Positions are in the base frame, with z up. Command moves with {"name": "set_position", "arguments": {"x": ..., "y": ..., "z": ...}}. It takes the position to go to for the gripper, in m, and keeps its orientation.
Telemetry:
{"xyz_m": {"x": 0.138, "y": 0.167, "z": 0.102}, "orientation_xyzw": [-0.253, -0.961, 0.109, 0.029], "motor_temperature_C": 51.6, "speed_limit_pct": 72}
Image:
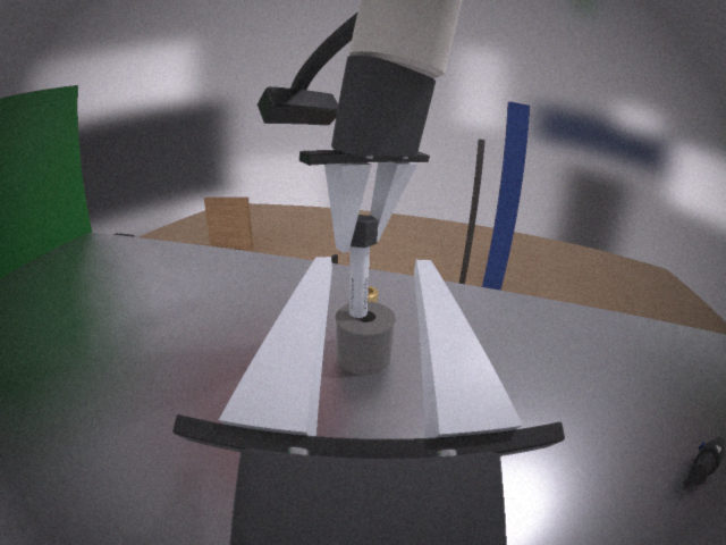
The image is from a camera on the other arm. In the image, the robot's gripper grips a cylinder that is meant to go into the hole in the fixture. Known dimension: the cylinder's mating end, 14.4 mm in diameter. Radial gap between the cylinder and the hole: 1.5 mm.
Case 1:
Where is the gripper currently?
{"x": 0.138, "y": 0.167, "z": 0.102}
